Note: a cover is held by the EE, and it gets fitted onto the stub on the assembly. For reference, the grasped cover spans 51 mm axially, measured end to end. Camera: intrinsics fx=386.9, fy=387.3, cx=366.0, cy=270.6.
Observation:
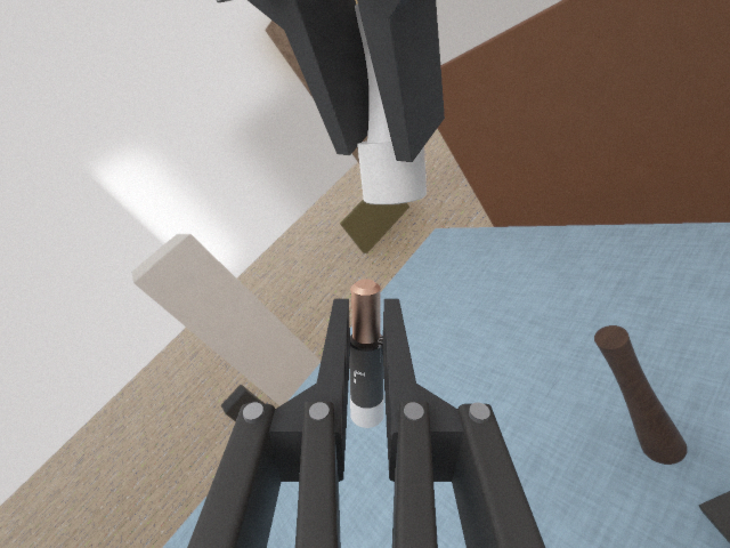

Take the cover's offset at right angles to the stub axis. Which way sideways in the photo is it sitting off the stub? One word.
right
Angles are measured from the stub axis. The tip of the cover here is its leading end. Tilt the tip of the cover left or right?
Left
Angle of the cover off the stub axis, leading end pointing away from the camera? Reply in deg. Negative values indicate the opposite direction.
-4
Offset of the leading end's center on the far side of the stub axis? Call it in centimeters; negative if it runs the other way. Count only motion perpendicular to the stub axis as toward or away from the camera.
0.40
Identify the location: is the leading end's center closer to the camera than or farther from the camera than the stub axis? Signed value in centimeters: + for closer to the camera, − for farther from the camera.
-0.40
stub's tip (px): [365, 283]
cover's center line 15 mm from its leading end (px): [390, 147]
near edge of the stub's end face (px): [365, 288]
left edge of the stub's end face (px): [355, 283]
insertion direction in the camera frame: [0.01, 0.90, 0.44]
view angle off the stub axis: 62°
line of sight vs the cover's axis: 78°
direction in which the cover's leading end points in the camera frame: [0.10, 0.92, 0.38]
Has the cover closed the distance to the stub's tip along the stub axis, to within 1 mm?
no
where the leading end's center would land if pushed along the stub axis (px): [393, 278]
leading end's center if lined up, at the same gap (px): [364, 200]
